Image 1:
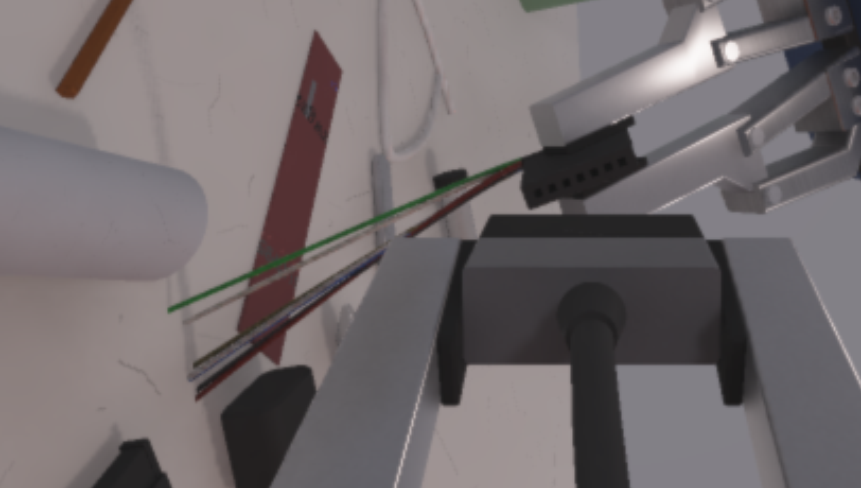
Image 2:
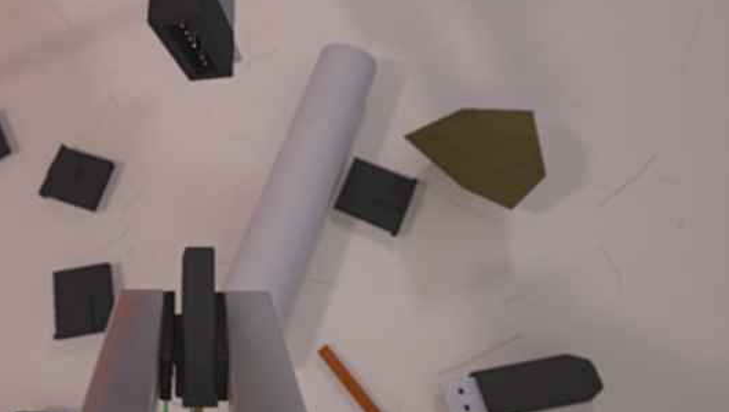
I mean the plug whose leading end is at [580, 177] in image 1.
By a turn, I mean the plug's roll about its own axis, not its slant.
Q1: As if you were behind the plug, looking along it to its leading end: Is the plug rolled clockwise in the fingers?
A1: yes
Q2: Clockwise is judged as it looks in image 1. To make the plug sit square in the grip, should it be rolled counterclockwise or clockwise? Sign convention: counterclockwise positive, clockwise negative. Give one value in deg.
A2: -3
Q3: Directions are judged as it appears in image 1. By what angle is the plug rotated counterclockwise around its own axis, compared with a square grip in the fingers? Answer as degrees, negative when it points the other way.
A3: 3
